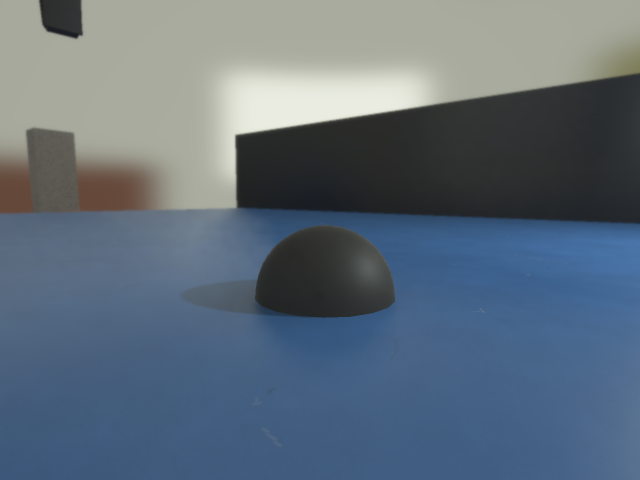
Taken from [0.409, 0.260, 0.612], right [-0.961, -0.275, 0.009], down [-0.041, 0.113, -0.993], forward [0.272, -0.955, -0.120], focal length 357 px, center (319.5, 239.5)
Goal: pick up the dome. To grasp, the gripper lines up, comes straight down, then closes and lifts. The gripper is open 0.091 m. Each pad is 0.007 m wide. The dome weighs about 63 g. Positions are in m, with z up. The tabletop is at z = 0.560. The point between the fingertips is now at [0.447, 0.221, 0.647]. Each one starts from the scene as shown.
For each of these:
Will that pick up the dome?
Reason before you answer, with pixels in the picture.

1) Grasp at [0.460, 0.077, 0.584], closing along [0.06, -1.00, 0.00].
Open fingertips: [298, 265] and [336, 239]
Their height above the table: 0.024 m
Way in: clear.
The fingers overlap it by 0.013 m from their tips.
They meet a corner or a slope.
That's too steep for friction to hold.
Answer: No

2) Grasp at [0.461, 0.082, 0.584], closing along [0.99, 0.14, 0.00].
Open fingertips: [234, 246] and [406, 252]
Their height above the table: 0.024 m
Way in: clear.
The fingers overlap it by 0.012 m from their tips.
They meet a corner or a slope.
That's too steep for friction to hold.
Answer: No
